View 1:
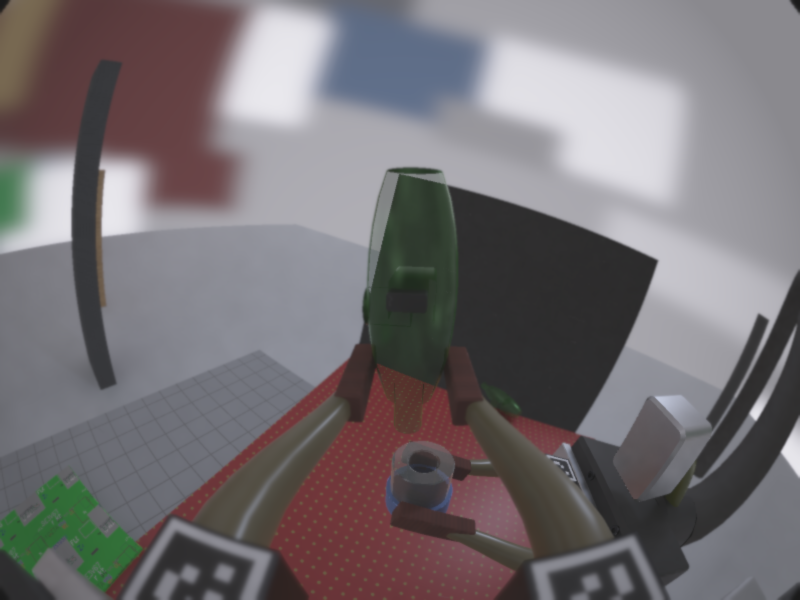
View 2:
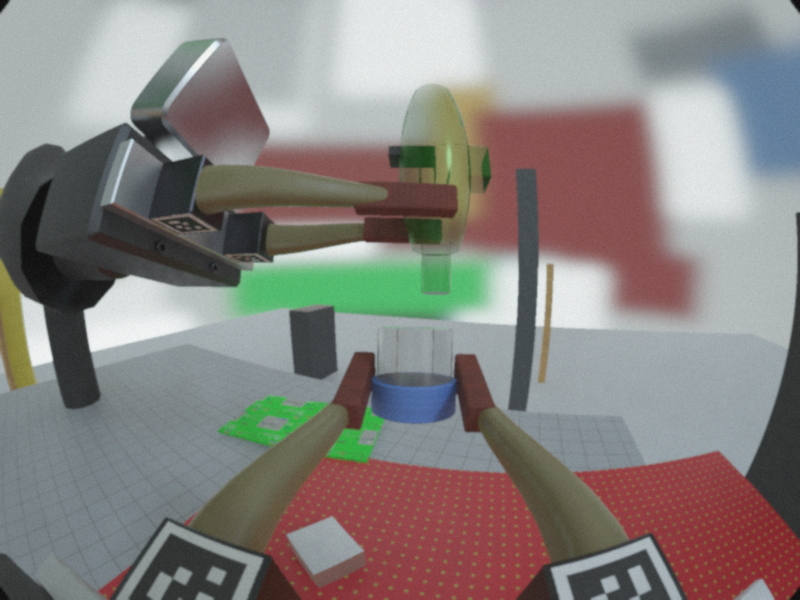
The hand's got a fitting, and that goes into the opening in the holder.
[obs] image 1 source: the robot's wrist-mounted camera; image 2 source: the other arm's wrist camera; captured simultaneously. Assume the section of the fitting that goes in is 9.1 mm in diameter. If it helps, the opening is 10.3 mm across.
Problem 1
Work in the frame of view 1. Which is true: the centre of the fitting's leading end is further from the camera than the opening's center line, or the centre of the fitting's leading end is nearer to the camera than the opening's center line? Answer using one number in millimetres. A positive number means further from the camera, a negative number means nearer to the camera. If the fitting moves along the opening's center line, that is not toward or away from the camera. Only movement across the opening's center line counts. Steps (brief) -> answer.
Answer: View 1: leading end at (407, 425), opening at (423, 461)
View 2: leading end at (436, 293), opening at (415, 327)
Let g be the gap along the axis, d the offset away from view 1's camera, and s the offset to the right in view 1
s ≈ -6.7 mm
In view 1 it looks 11.2 mm out along the axis: 0.69 g + 0.73 d + 0.03 s = 11.2
In view 2 it looks 10.5 mm out along the axis: 1.0 g - 0.03 s = 10.5
Solving: g = 10.3 mm, d = 5.9 mm
Final answer: 5.9
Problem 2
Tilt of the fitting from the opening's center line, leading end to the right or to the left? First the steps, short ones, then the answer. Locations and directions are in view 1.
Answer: Leading end at (407, 425)
50 mm back along its center line: (412, 277)
If it were straight, that would be at (419, 277)
The difference has a component of 7.0 px to the left
At about 3.74 px/mm, that's 7.0 / 3.74 = 1.9 mm
Its rear end leans asin(1.9 / 50) = 2° that way, so its leading end points to the right
Final answer: Right
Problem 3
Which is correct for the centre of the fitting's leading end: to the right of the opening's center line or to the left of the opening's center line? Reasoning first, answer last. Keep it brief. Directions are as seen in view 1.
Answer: Leading end at (407, 425), opening at (423, 461)
Gap along the axis ≈ 10.3 mm
Pushed straight in, it lands at (405, 447)
Its miss has a component of 19.4 px to the left
Scale that way ≈ 2.91 px/mm
Offset = 19.4 / 2.91 = 6.7 mm
Final answer: Left
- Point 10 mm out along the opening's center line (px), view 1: (426, 440)
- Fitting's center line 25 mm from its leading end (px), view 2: (435, 216)
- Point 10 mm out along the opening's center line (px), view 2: (416, 292)
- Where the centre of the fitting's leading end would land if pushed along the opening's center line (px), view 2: (435, 327)
